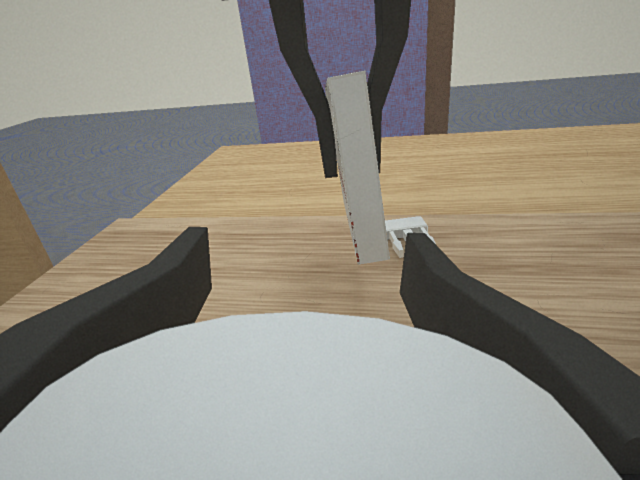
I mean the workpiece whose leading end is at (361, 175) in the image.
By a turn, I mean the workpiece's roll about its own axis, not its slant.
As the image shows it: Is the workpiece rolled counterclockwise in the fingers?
Yes
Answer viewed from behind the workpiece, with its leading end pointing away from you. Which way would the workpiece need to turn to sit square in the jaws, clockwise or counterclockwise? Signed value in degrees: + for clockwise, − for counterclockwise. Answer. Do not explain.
-5
